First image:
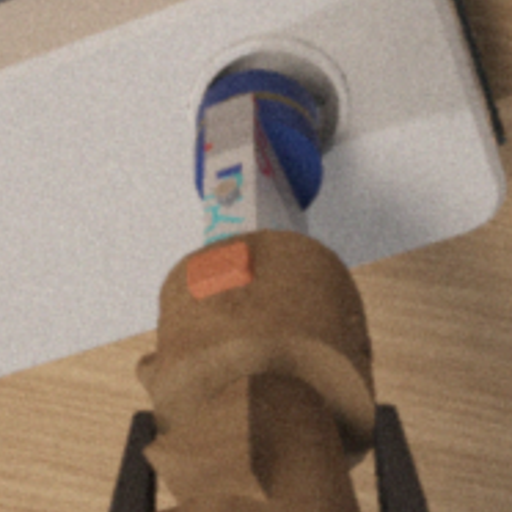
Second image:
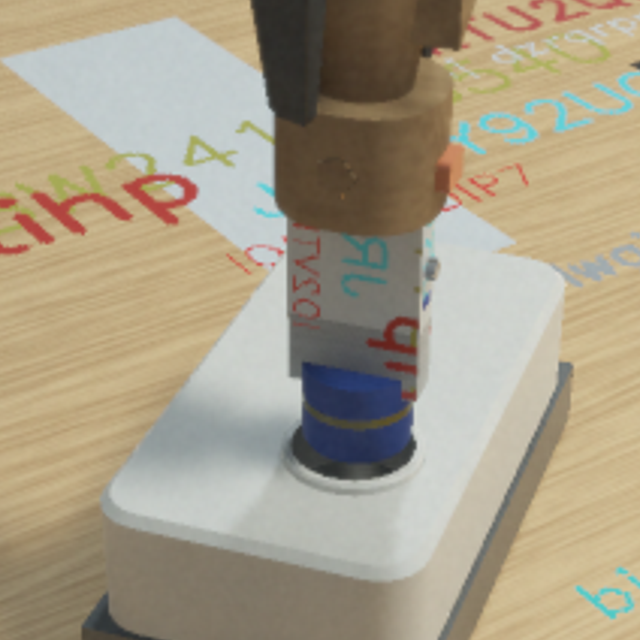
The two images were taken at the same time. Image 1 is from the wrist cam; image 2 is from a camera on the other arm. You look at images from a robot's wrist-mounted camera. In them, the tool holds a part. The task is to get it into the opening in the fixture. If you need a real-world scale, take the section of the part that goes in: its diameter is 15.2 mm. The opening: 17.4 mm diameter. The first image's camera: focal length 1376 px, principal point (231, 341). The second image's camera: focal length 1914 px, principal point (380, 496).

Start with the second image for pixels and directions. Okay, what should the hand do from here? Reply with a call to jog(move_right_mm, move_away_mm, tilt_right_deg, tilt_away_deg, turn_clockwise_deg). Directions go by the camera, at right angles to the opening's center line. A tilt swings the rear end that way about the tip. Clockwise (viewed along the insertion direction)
jog(-0.5, -1.7, 0, 0, 0)
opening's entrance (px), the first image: (270, 112)
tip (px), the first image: (256, 120)
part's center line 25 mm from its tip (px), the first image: (260, 245)
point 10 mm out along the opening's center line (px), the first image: (272, 158)
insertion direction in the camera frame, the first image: [0.00, -0.67, 0.74]
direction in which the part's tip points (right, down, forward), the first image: [0.00, -0.67, 0.74]
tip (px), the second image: (357, 433)
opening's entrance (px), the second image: (353, 443)
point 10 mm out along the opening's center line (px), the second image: (354, 383)
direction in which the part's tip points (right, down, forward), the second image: [-0.02, 0.80, 0.59]
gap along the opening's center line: 0.6 mm
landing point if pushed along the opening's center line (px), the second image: (357, 436)
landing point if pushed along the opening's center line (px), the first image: (256, 117)
